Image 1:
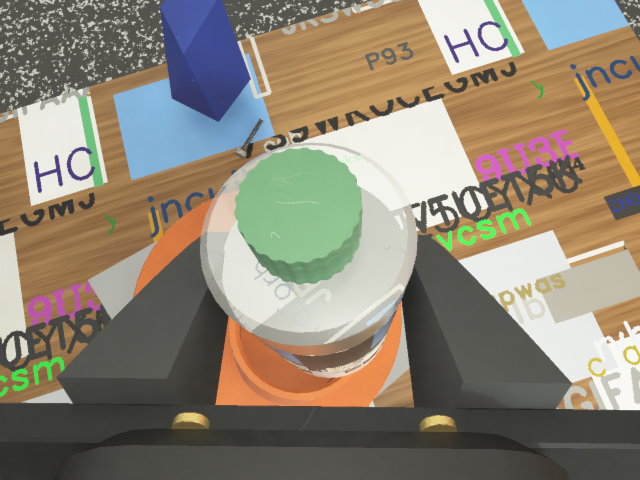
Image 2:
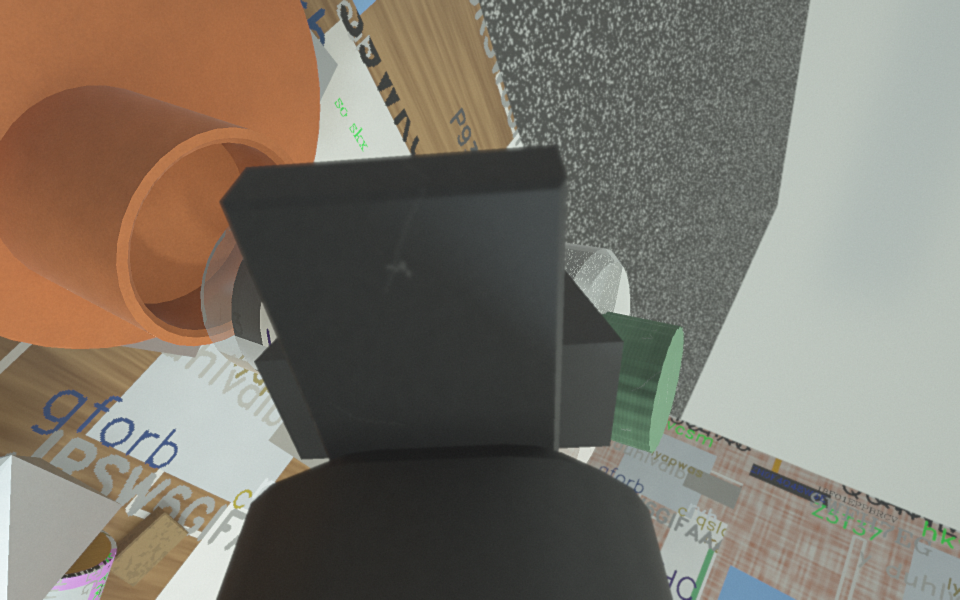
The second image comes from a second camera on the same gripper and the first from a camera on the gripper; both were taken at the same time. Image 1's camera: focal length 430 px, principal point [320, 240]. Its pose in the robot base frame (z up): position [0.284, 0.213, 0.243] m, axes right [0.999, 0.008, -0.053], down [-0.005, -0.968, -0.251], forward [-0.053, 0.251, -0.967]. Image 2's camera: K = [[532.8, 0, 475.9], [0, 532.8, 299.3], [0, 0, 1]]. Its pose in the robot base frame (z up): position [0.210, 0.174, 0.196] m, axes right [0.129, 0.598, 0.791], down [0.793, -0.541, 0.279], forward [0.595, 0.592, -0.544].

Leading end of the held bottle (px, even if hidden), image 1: [330, 318]
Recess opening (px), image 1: [300, 325]
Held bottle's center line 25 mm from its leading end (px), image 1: [325, 302]
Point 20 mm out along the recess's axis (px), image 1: [306, 313]
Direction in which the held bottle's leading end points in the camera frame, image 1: [0.08, 0.37, 0.93]
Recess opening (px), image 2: [228, 241]
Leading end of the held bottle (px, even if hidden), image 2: [276, 286]
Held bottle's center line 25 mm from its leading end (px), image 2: [350, 306]
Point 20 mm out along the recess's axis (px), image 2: [292, 268]
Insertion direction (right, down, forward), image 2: [-0.88, -0.34, 0.32]
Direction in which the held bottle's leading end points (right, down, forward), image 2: [-0.86, -0.19, 0.48]
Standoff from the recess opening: 12 mm
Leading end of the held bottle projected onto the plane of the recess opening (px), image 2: [241, 271]
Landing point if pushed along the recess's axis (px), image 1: [325, 324]
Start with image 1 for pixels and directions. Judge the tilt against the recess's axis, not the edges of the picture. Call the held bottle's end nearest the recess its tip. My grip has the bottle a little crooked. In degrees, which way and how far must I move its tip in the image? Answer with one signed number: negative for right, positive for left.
12.9°
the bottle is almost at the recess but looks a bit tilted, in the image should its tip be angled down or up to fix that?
its tip should be angled down.
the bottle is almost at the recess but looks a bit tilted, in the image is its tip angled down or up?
its tip is angled up.
